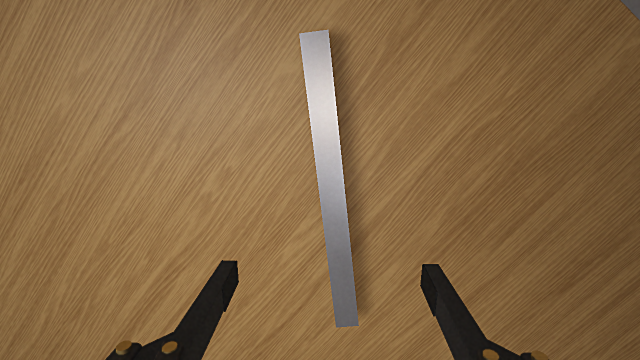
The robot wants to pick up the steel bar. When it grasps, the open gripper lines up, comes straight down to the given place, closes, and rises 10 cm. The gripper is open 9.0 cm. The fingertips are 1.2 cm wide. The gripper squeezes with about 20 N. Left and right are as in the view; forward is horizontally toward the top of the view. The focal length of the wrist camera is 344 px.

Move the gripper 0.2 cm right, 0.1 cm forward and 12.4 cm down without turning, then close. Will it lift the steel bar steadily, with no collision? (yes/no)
yes

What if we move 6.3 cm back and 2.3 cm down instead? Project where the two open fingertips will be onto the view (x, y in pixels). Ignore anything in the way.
[255, 341] and [402, 344]
